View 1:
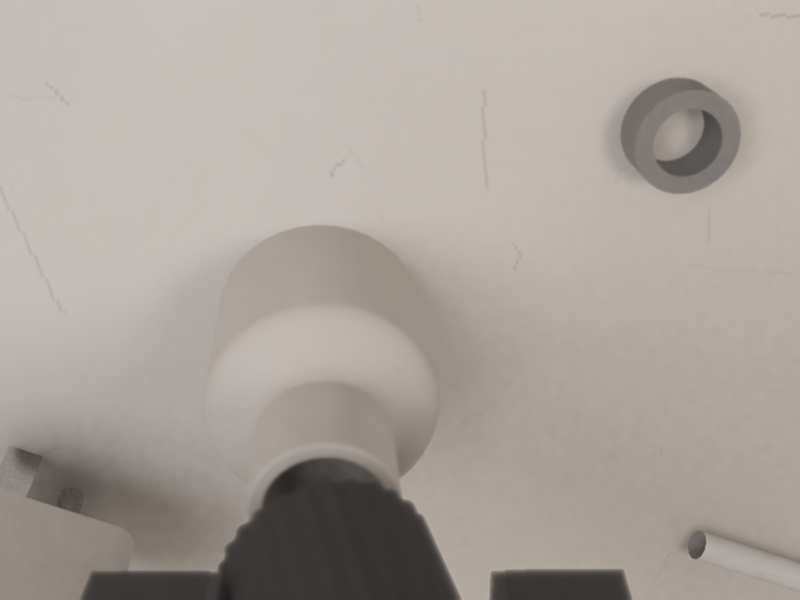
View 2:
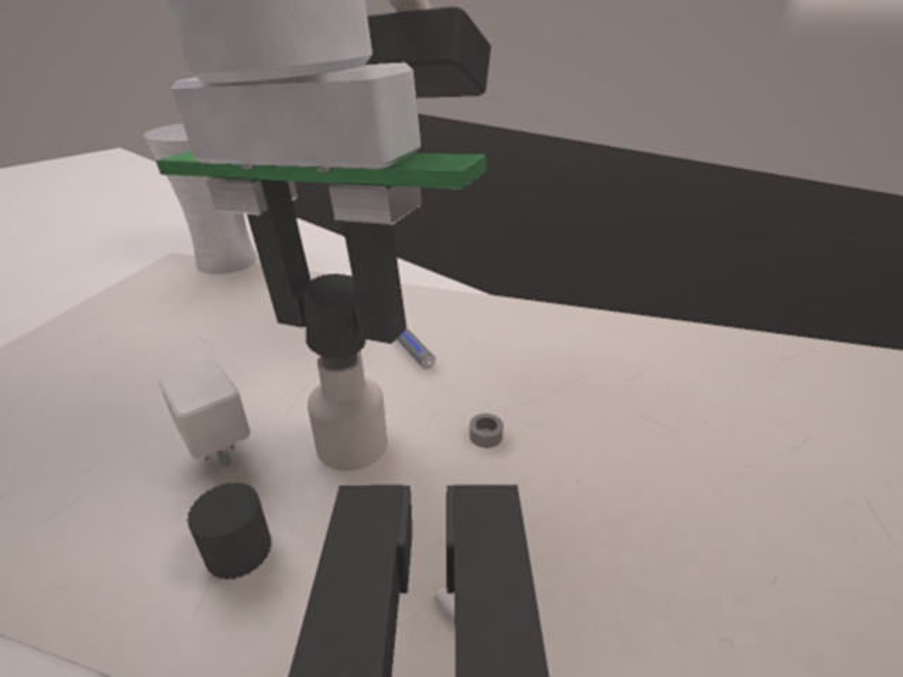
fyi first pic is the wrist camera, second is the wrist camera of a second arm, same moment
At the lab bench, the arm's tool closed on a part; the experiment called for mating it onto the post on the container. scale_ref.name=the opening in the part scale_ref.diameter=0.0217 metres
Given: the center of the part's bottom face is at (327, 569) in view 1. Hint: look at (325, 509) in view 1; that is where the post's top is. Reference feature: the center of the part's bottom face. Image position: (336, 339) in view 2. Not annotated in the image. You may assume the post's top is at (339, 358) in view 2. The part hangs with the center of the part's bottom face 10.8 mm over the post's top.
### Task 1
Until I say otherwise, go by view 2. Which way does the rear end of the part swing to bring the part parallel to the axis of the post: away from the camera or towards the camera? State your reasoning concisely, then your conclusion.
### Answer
Leading end at (336, 339)
20 mm back along its center line: (337, 302)
If it were straight, that would be at (330, 300)
The difference has a component of 2.7 px towards the camera
At about 1.12 px/mm, that's 2.7 / 1.12 = 2.4 mm
Its rear end leans asin(2.4 / 20) = 7° that way, so its leading end points away from the camera
Answer: away
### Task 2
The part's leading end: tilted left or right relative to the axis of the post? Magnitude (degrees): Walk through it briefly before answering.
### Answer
Leading end at (336, 339)
20 mm back along its center line: (337, 302)
If it were straight, that would be at (330, 300)
The difference has a component of 6.8 px right
At about 2.41 px/mm, that's 6.8 / 2.41 = 2.8 mm
Its rear end leans asin(2.8 / 20) = 8° that way, so its leading end points left
Answer: 8° left
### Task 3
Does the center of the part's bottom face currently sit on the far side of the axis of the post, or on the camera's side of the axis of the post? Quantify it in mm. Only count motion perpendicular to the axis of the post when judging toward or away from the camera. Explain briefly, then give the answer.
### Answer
View 2: leading end at (336, 339), post at (339, 358)
View 1: leading end at (327, 569), post at (325, 509)
Let g be the gap along the axis, d the offset away from view 2's camera, and s the offset to the right in view 2
s ≈ -0.3 mm
In view 2 it looks 8.7 mm out along the axis: 0.82 g + 0.57 d = 8.7
In view 1 it looks 7.1 mm out along the axis: 0.63 g - 0.59 d - 0.5 s = 7.1
Solving: g = 10.8 mm, d = -0.3 mm
Answer: 0.3 mm to the camera's side
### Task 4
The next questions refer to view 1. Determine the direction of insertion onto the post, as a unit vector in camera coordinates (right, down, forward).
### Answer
[-0.08, -0.45, 0.89]
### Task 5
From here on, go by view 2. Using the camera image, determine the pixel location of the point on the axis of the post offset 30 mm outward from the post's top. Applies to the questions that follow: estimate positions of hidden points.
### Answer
(331, 301)
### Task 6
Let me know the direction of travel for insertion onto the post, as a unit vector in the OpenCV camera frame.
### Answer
[0.00, 0.84, 0.55]
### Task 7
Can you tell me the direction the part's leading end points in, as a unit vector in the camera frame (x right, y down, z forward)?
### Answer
[-0.16, 0.78, 0.60]
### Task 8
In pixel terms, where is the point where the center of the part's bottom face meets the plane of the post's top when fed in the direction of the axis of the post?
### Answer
(339, 359)
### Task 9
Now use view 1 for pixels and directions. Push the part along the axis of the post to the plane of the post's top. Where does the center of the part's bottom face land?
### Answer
(325, 511)
